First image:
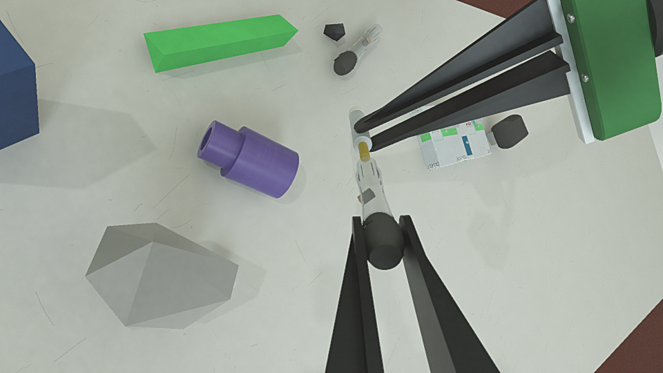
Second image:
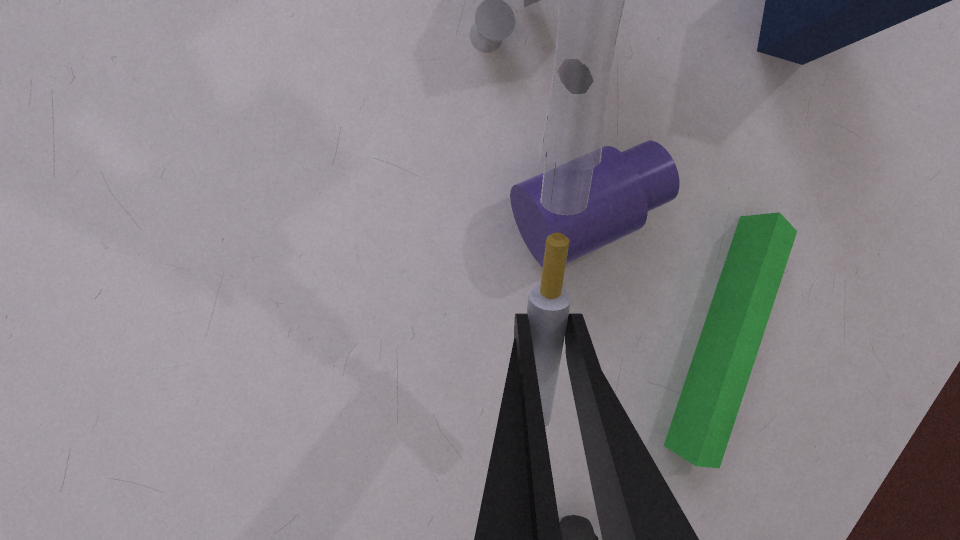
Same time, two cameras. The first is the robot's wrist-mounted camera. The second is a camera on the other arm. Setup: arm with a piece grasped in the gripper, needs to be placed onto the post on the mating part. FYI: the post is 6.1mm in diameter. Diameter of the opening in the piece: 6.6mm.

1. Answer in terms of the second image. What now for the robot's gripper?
It's lined up and straight, so push it straight on.
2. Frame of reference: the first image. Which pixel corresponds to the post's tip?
(365,158)
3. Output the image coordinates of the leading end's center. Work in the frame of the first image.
(366,165)
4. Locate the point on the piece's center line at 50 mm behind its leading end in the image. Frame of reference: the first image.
(376,213)
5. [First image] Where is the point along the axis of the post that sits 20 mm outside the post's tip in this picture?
(368,173)
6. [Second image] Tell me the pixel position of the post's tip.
(558,236)
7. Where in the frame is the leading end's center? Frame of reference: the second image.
(563,203)
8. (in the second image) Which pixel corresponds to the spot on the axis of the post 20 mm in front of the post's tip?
(568,167)
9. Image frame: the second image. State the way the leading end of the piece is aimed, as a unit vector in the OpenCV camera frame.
[-0.02, 0.79, 0.61]
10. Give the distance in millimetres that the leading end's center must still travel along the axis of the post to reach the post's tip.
10.0 mm
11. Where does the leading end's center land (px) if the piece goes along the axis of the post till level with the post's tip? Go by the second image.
(559,236)
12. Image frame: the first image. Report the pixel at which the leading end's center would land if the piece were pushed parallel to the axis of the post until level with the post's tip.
(365,158)
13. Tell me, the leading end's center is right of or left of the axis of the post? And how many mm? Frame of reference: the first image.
Left, 0.1 mm
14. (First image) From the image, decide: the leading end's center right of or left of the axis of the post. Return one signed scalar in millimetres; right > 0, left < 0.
-0.1
